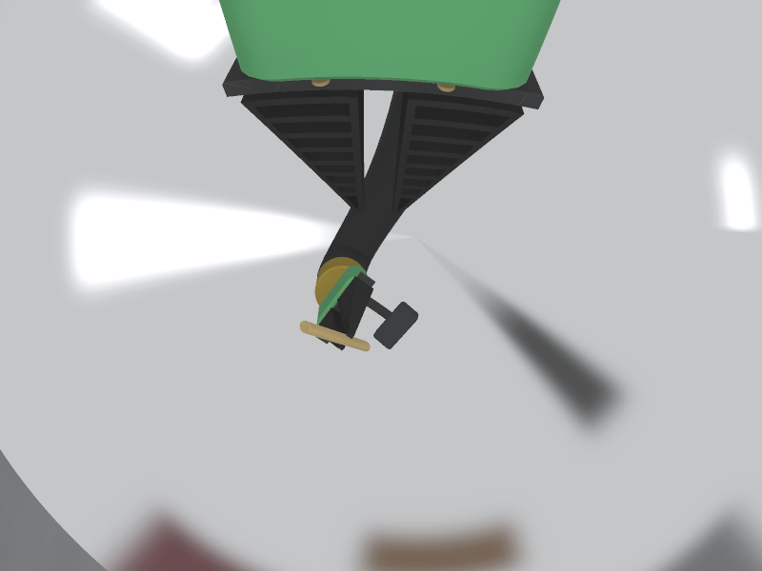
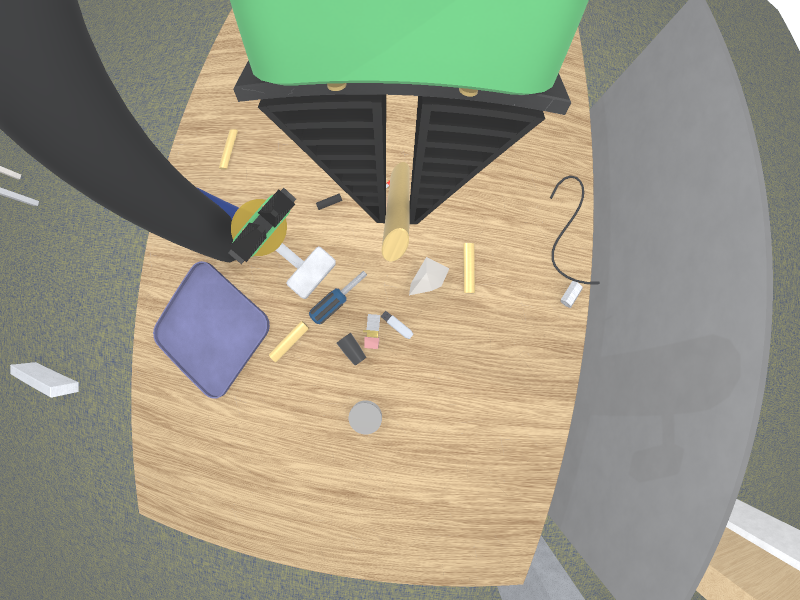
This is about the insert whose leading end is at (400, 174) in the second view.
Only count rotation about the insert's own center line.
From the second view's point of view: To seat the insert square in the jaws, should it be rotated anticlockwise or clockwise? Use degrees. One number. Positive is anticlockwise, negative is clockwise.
19

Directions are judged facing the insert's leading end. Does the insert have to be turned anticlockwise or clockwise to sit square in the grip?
clockwise

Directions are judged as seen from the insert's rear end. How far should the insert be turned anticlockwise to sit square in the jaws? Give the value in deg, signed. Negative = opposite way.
19
